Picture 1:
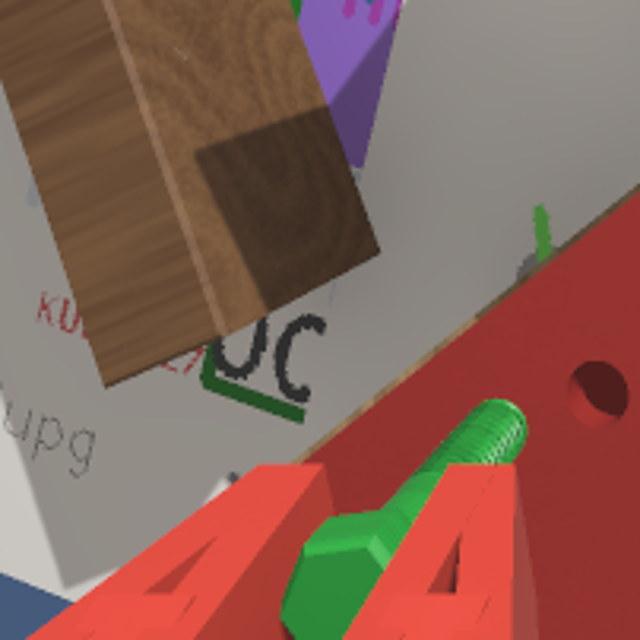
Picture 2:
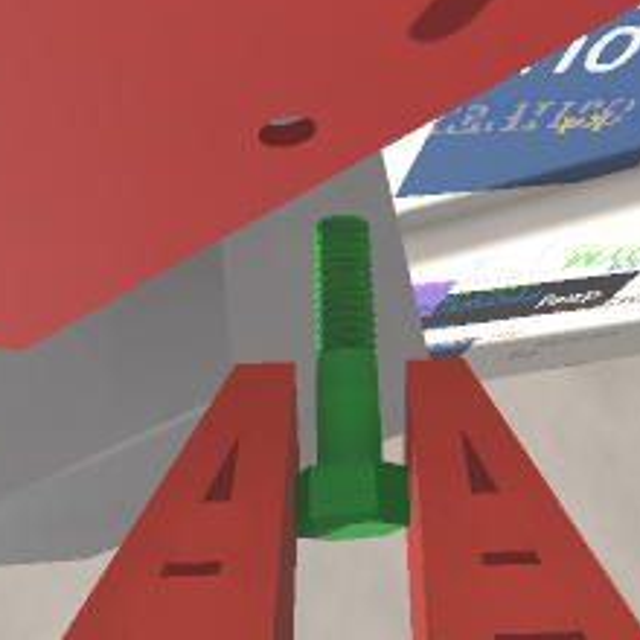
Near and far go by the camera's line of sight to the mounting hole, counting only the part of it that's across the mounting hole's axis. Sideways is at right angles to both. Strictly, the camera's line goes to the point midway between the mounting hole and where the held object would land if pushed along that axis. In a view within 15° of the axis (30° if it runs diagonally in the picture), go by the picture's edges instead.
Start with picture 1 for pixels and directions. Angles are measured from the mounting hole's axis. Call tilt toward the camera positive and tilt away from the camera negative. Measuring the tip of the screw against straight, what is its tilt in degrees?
-5°
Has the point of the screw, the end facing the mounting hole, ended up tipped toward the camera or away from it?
Away from it
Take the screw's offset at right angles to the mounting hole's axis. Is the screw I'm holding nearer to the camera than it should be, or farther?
It's farther than it should be.
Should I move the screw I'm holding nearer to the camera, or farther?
I should move it nearer.
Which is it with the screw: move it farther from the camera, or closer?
Move it closer to the camera, 1.8 mm.
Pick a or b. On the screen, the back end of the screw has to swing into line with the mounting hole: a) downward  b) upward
b
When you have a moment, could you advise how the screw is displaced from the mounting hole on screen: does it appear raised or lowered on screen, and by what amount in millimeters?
Raised, 3.2 mm
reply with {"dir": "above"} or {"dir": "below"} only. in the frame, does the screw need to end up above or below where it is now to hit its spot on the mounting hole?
{"dir": "below"}
